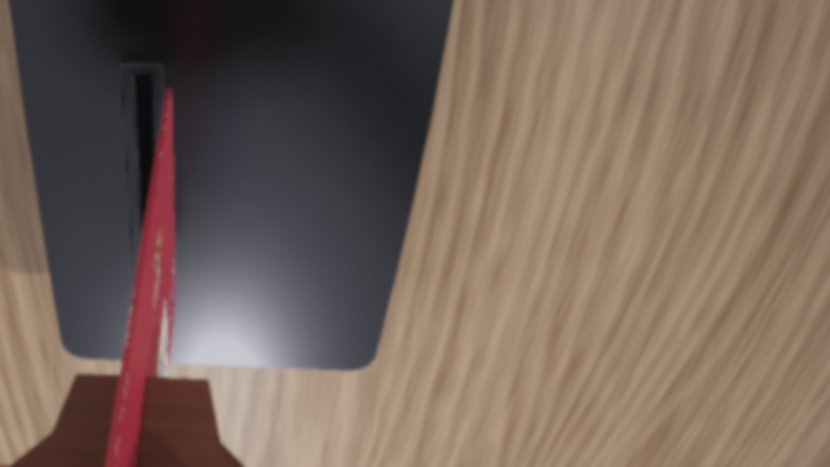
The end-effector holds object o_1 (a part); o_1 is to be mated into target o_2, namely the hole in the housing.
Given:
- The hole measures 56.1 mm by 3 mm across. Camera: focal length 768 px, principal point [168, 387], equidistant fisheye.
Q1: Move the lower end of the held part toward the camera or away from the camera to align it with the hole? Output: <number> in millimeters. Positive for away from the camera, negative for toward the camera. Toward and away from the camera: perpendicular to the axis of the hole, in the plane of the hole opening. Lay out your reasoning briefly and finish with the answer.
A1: Tip at [171, 205], hole at [147, 194]
Gap along the axis ≈ 6.7 mm
Pushed straight in, it lands at [173, 187]
Its miss has a component of 11.0 px toward the camera
Scale that way ≈ 3.84 px/mm
Offset = 11.0 / 3.84 = 2.9 mm
Answer: 2.9
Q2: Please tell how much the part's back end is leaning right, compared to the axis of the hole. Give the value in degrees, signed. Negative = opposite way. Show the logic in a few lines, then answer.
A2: Tip at [171, 205]
30 mm back along its center line: [159, 306]
If it were straight, that would be at [159, 306]
The difference has a component of 0.0 px left
At about 5.71 px/mm, that's 0.0 / 5.71 = 0.0 mm
Its back end leans asin(0.0 / 30) = 0° that way
Answer: 0
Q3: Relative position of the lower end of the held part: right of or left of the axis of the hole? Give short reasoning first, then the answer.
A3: Tip at [171, 205], hole at [147, 194]
Gap along the axis ≈ 6.7 mm
Pushed straight in, it lands at [173, 187]
Its miss has a component of 25.5 px right
Scale that way ≈ 4.73 px/mm
Offset = 25.5 / 4.73 = 5.4 mm
Answer: right
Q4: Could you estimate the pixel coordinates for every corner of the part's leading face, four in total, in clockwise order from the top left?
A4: [166, 94], [171, 94], [175, 297], [171, 297]
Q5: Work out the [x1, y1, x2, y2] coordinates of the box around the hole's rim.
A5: [134, 76, 157, 291]
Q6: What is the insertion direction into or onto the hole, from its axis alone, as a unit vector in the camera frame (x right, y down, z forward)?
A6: [0.08, -0.76, 0.65]
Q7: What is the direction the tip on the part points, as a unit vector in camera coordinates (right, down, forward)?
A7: [0.08, -0.76, 0.65]
